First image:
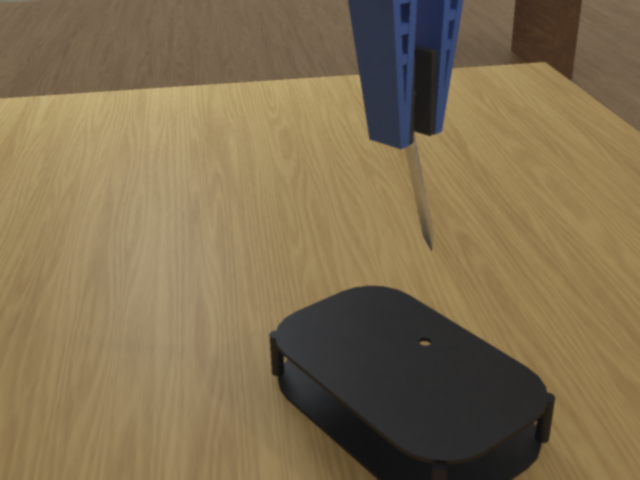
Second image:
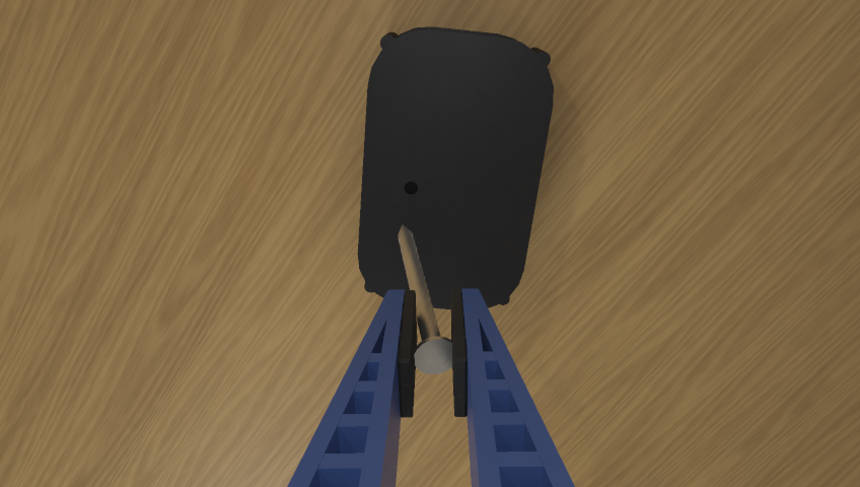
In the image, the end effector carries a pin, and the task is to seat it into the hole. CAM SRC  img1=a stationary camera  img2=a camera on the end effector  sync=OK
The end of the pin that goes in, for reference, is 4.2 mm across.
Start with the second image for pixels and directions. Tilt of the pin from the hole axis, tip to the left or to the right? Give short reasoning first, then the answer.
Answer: Tip at (402, 225)
50 mm back along its center line: (430, 334)
If it were straight, that would be at (389, 309)
The difference has a component of 43.8 px to the right
At about 4.71 px/mm, that's 43.8 / 4.71 = 9.3 mm
Its back end leans asin(9.3 / 50) = 11° that way, so its tip points to the left
=> left
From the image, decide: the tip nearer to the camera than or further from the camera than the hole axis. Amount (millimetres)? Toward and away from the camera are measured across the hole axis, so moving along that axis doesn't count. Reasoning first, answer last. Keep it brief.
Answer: The second image: tip at (402, 225), hole at (411, 188)
The first image: tip at (431, 250), hole at (424, 341)
Let g be the gap along the axis, d the offset away from the second image's camera, and s the offset to the right in the second image
s ≈ -0.9 mm
In the second image it looks 10.9 mm out along the axis: 0.3 g + 0.96 d + 0.01 s = 10.9
In the first image it looks 30.9 mm out along the axis: 0.81 g + 0.43 d - 0.39 s = 30.9
Solving: g = 38.0 mm, d = -0.5 mm
=> nearer, 0.5 mm
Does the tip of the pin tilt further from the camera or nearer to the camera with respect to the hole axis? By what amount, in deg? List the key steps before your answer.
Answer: Tip at (402, 225)
50 mm back along its center line: (430, 334)
If it were straight, that would be at (389, 309)
The difference has a component of 21.3 px further from the camera
At about 4.12 px/mm, that's 21.3 / 4.12 = 5.2 mm
Its back end leans asin(5.2 / 50) = 6° that way, so its tip points nearer to the camera
=> nearer, 6°
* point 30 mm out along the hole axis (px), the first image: (428, 270)
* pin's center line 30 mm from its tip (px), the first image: (416, 173)
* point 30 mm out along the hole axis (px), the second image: (407, 217)
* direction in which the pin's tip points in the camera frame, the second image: [-0.16, -0.49, 0.86]
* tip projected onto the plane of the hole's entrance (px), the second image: (408, 186)
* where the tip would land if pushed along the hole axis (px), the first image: (427, 340)
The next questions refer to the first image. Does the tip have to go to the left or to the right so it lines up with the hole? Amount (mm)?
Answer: left, 0.9 mm
